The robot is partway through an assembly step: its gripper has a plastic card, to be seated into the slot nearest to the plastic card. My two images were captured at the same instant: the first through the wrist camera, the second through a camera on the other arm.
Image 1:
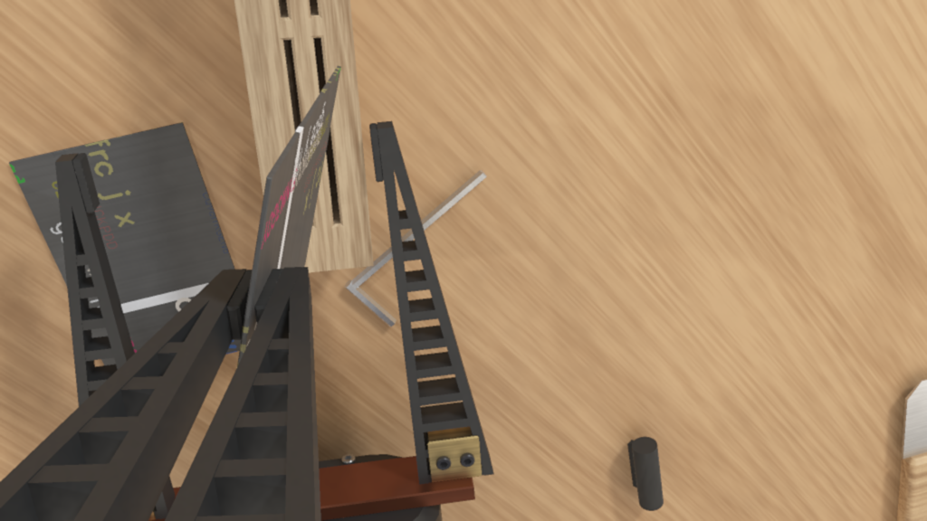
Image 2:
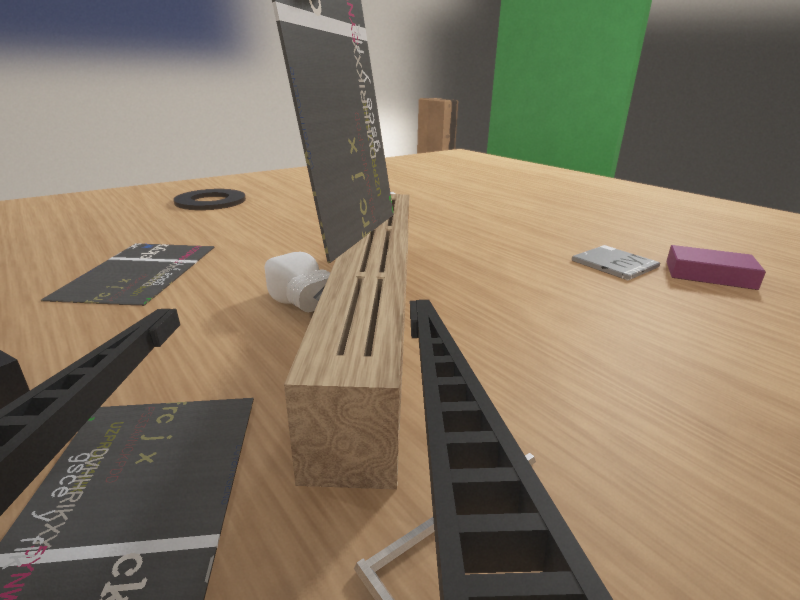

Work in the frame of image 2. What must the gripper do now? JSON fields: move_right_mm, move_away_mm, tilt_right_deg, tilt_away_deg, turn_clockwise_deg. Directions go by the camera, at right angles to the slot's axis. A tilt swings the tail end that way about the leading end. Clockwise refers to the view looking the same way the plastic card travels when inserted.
{"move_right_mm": 2.6, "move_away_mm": -0.9, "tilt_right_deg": 9, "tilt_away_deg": -5, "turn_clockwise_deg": -15}

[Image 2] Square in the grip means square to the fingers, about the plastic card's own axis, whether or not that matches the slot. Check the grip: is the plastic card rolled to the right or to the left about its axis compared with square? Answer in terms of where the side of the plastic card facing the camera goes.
Left

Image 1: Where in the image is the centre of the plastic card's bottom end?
(320, 169)

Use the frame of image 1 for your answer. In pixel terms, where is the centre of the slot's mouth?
(327, 136)

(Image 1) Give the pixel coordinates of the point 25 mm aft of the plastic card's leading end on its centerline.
(305, 202)

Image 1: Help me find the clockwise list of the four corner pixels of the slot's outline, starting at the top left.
(313, 39), (321, 39), (340, 223), (333, 224)

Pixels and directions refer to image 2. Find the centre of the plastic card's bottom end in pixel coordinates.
(365, 235)

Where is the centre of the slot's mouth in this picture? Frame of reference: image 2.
(374, 310)

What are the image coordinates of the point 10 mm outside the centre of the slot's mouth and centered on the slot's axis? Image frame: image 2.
(374, 283)

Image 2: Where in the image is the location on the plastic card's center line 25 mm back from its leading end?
(351, 153)

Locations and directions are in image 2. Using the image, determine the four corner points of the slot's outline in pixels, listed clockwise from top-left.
(377, 277), (382, 277), (370, 354), (363, 354)

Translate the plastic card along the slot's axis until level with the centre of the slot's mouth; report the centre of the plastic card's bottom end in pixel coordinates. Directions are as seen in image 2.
(367, 309)

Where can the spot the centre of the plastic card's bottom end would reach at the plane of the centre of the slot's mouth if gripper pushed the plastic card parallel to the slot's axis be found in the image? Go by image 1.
(318, 135)

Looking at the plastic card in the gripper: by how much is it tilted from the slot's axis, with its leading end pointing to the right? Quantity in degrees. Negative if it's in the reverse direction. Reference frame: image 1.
+10

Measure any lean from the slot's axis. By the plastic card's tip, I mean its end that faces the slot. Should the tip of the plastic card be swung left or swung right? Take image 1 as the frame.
It should be swung left.
